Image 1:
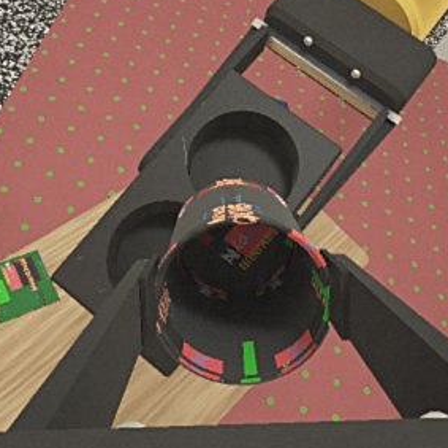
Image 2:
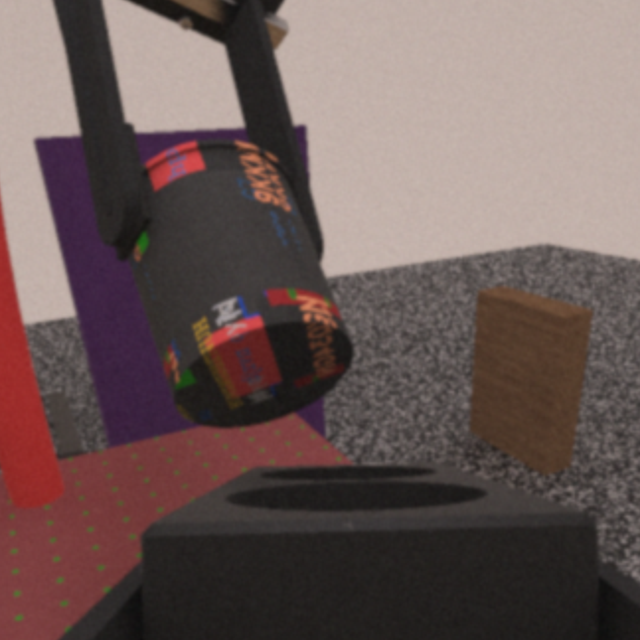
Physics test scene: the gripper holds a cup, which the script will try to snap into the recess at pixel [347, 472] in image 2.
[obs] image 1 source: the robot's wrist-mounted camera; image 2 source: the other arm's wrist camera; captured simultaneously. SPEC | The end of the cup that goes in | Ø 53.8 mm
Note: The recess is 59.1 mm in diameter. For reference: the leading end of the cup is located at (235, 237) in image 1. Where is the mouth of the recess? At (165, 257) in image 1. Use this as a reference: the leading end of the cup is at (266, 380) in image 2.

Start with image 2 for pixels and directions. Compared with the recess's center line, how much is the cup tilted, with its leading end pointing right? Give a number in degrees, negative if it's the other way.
18

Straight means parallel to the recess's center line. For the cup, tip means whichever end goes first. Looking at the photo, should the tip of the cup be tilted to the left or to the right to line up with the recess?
To the left.

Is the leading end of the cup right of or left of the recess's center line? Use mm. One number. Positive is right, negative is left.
-24.2

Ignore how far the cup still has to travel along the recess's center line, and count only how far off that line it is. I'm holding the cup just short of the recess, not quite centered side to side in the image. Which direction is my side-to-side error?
Leftward.

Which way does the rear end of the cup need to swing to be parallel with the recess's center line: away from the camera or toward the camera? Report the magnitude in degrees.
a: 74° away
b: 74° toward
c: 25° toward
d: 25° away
c

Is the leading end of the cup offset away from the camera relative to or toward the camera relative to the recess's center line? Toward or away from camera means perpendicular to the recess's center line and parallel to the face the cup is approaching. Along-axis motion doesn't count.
toward
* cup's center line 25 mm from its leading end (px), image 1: (237, 259)
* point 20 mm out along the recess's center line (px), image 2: (346, 411)
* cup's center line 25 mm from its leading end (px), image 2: (242, 312)
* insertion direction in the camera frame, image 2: [0.02, 1.00, 0.04]
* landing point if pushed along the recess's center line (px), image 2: (269, 480)
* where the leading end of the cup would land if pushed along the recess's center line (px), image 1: (232, 248)
